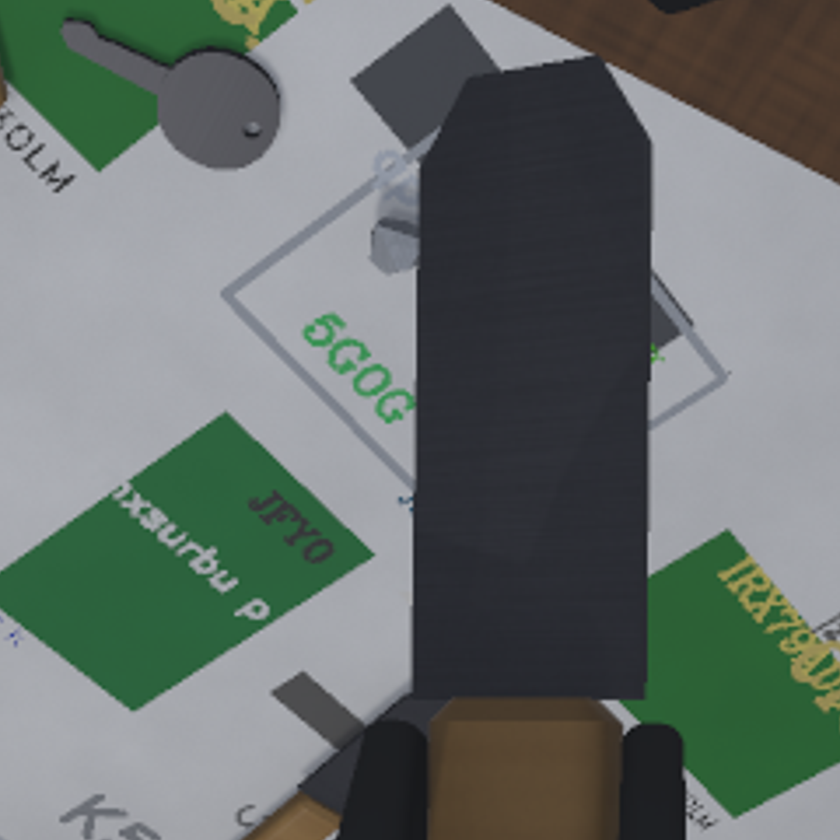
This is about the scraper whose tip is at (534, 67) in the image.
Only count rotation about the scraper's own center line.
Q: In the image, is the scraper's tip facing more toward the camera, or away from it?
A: Away

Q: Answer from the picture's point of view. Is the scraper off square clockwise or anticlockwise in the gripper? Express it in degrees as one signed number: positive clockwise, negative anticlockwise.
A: -22
